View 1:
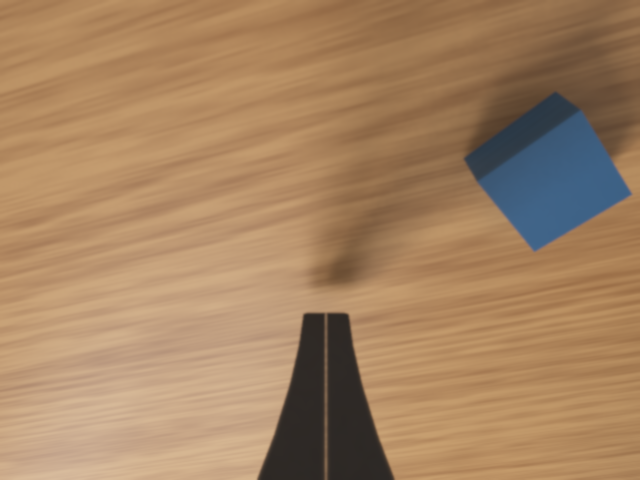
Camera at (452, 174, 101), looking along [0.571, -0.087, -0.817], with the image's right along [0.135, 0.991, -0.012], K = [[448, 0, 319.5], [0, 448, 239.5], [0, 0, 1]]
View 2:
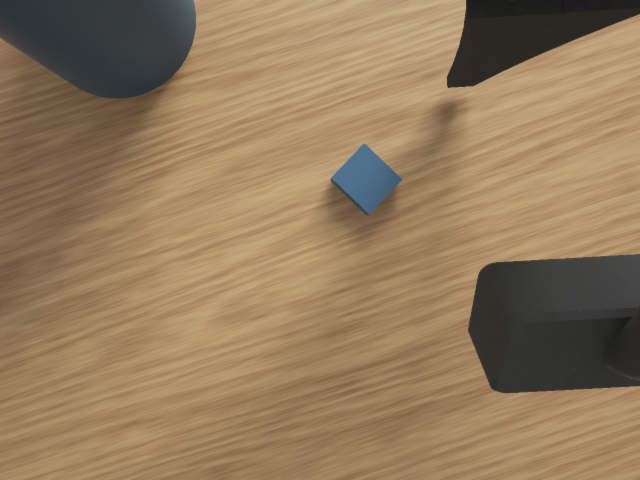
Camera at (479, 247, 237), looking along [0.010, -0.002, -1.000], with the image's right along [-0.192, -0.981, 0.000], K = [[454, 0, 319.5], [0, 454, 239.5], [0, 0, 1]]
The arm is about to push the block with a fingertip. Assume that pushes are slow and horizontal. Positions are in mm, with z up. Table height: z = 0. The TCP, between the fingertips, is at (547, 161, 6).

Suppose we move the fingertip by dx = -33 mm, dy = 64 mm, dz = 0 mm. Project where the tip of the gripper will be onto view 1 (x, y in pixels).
(569, 198)

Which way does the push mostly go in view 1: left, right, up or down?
right

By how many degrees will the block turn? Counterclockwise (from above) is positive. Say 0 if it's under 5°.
51

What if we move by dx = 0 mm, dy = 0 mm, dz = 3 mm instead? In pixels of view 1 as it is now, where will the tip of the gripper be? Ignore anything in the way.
(326, 324)
